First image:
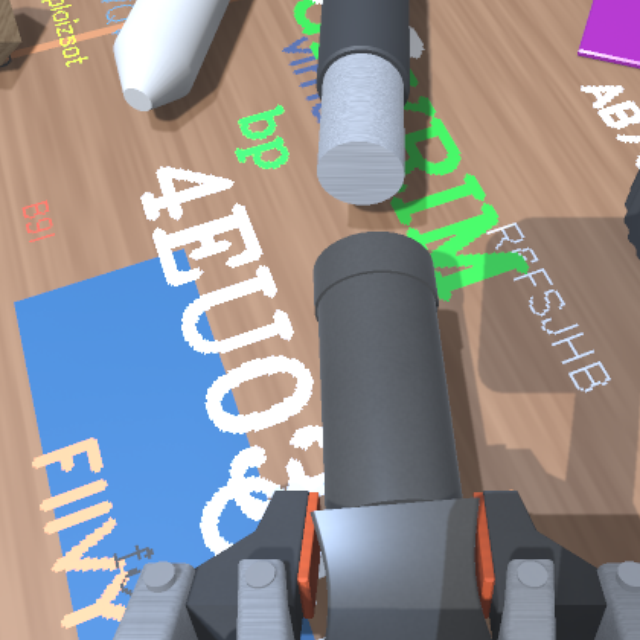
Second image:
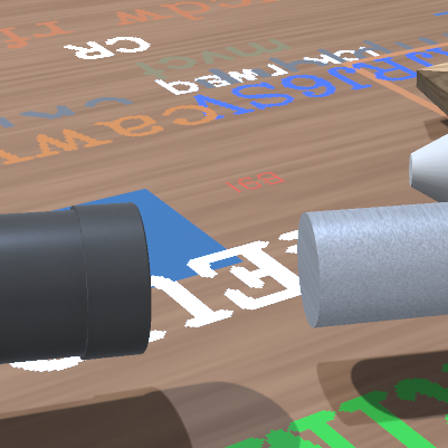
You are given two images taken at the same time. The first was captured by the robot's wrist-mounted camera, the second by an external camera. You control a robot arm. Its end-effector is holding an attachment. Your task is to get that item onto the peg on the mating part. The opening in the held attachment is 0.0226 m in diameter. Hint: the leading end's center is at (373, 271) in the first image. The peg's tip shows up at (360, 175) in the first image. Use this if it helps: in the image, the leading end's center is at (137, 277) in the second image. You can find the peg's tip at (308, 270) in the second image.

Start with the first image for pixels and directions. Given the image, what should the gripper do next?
Swing the attachment's tail end 4.7° left and 3.3° farther from the camera, pivoting on its leading end. Move the attachment 3.4 mm left and 3.5 mm farther from the camera. Then guide it straight on.
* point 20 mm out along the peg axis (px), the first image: (358, 242)
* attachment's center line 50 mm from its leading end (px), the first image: (392, 492)
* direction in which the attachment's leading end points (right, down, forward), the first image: [-0.09, -0.88, 0.46]
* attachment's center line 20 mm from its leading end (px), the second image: (14, 287)
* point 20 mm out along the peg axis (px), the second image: (196, 279)
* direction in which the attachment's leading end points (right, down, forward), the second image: [0.92, -0.05, 0.40]
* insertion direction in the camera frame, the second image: [0.95, -0.06, 0.30]
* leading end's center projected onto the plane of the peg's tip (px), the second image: (312, 263)
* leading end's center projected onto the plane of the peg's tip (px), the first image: (375, 165)
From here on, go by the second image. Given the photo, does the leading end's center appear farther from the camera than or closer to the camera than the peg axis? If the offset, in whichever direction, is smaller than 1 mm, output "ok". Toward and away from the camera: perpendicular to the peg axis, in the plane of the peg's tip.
closer
